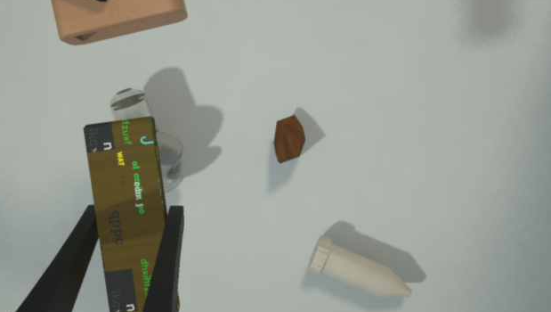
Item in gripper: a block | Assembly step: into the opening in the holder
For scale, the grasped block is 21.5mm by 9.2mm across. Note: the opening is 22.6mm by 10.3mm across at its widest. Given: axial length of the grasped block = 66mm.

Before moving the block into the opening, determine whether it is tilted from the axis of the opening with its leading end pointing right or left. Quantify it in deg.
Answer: right, 4°

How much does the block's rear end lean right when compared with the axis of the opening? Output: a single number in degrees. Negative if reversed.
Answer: -4

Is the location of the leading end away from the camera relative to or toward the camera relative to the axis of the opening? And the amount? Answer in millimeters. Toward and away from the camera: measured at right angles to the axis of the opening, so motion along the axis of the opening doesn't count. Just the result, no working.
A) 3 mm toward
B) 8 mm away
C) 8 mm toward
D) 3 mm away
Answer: C

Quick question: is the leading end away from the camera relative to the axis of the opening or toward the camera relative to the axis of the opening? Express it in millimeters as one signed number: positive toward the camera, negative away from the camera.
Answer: 8

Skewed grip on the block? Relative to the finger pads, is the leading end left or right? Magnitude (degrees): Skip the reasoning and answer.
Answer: left, 8°

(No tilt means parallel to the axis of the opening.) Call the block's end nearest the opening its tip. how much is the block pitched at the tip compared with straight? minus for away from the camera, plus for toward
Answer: +4°

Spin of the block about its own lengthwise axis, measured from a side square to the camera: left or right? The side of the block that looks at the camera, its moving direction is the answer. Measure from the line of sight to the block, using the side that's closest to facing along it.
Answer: left

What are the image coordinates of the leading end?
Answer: (119, 120)

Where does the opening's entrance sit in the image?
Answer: (110, 31)

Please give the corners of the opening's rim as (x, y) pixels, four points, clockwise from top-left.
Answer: (74, 36), (139, 21), (145, 27), (83, 41)

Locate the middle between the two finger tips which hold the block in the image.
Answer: (137, 212)

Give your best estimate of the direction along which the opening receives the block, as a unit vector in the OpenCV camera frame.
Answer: [-0.22, -0.98, 0.01]

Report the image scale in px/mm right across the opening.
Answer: 3.0

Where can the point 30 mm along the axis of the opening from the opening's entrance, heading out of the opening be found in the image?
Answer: (129, 117)

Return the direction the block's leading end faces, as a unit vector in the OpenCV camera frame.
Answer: [-0.13, -0.99, -0.04]

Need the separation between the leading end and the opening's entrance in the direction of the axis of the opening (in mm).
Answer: 31 mm

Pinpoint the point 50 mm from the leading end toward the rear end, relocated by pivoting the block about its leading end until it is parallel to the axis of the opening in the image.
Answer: (152, 270)

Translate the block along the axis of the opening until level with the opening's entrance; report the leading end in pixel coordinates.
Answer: (98, 28)

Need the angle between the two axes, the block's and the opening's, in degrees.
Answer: 6°

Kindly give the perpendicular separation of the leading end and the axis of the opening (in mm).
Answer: 9 mm
